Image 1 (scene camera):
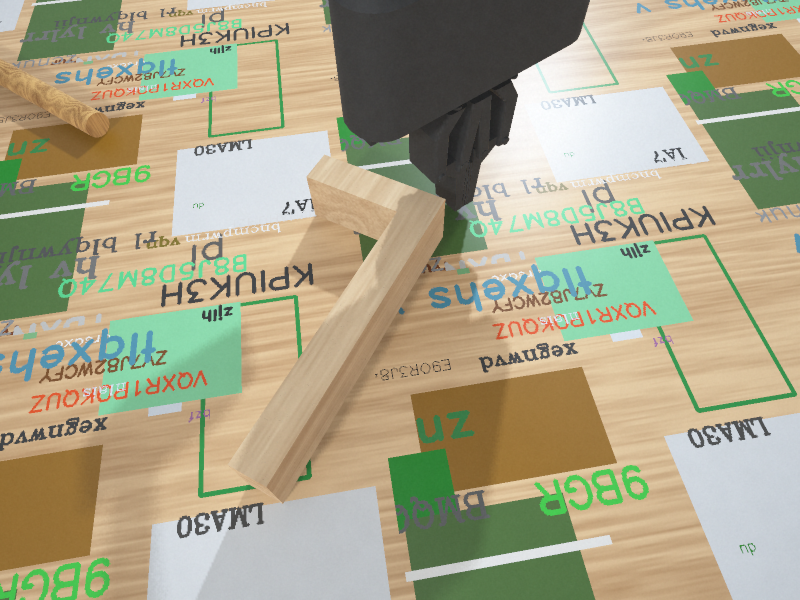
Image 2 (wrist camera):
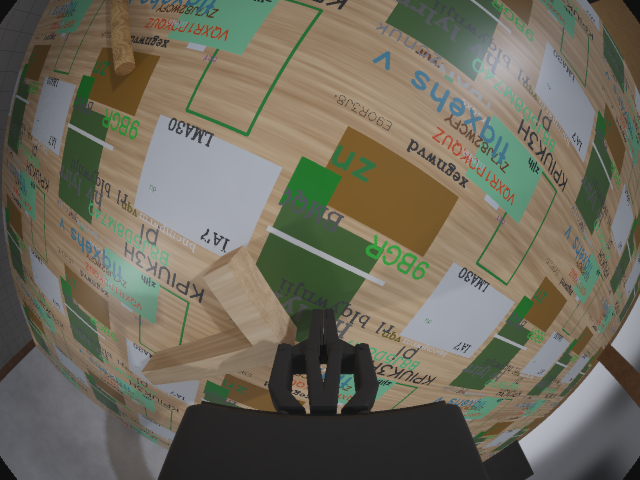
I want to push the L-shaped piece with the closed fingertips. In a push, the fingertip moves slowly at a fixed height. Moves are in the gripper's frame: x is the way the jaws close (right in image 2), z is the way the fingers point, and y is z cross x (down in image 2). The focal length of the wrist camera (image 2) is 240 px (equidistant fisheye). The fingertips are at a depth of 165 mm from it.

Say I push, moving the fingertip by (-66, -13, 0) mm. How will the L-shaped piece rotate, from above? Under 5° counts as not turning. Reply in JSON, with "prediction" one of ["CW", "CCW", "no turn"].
{"prediction": "CCW"}
